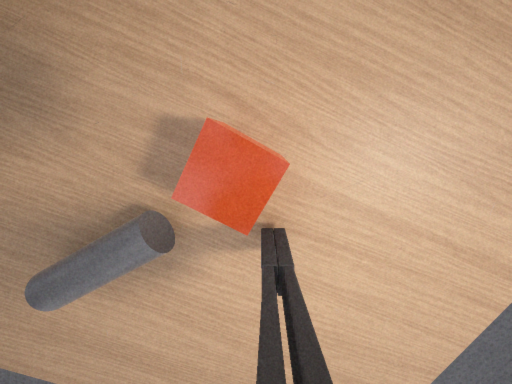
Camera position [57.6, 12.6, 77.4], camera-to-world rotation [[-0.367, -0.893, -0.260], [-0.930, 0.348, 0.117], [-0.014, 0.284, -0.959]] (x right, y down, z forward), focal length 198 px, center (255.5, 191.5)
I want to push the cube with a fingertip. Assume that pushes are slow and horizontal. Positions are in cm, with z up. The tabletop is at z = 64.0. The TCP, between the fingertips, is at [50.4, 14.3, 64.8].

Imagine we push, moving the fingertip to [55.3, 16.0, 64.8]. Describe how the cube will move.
It slides, and turns clockwise by about 35° (seen from above).

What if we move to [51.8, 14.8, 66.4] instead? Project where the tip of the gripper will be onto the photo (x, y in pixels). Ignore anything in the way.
[259, 237]

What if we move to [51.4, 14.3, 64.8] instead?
[268, 228]

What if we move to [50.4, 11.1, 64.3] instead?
[314, 222]
